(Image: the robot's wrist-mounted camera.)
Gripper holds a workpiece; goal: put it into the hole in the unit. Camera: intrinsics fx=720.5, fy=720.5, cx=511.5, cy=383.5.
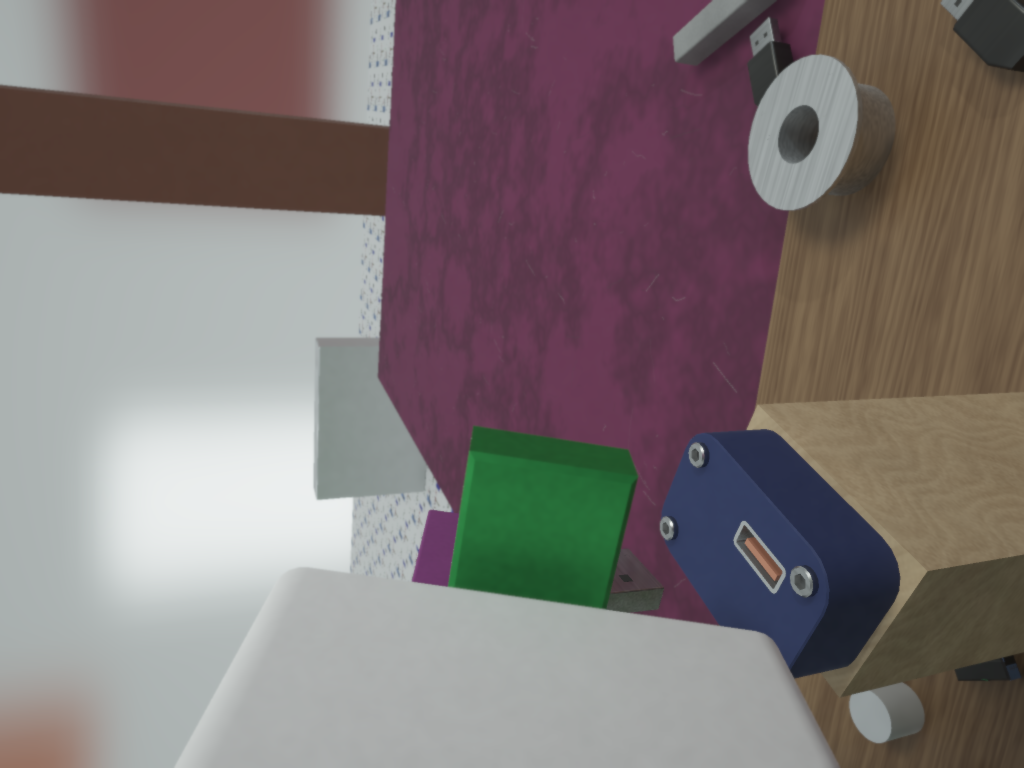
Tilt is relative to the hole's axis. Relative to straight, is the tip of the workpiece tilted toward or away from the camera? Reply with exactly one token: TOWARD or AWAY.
AWAY

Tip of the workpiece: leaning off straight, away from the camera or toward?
Away

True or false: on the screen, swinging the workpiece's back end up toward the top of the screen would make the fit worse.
True

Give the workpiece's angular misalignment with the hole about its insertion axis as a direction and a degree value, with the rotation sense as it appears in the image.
anticlockwise 13 deg

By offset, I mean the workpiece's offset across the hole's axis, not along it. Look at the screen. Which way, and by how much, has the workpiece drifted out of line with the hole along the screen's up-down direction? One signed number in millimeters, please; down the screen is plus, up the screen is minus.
+1 mm

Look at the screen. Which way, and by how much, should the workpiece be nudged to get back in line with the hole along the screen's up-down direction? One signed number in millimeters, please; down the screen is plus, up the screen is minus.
-1 mm
